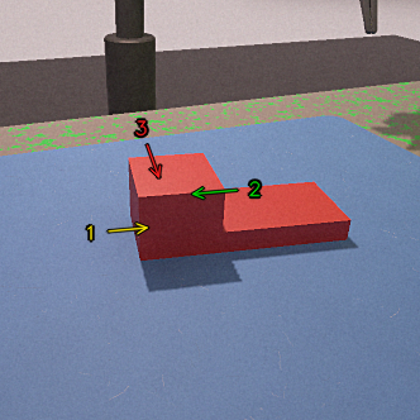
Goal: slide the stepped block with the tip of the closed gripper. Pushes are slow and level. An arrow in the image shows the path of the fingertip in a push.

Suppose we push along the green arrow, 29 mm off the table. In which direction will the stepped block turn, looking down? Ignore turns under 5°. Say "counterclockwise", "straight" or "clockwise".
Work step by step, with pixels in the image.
The push goes from (237, 190) to (193, 194).
In the image, it goes mostly left.
The center of mass is at (210, 207). Projected to the push's height, it's at (211, 192).
The push's line passes through the center of mass.
Pushing left, through the center of mass, slides it with almost no turn.
Answer: straight
